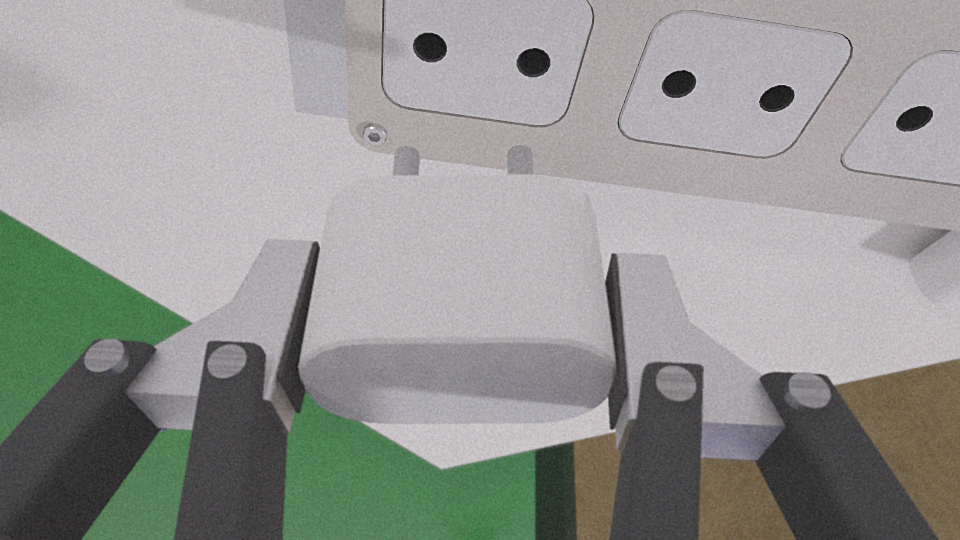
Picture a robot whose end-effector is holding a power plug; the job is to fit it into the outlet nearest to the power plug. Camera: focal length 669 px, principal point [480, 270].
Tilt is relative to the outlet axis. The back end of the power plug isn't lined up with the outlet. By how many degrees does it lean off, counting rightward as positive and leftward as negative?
+3°
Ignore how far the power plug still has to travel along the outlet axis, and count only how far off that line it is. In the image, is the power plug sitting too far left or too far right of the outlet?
Left
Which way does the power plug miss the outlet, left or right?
left
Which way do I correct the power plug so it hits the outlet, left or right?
right
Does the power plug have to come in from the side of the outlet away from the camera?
Yes
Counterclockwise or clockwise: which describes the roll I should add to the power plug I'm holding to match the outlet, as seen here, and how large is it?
Clockwise, 8°.
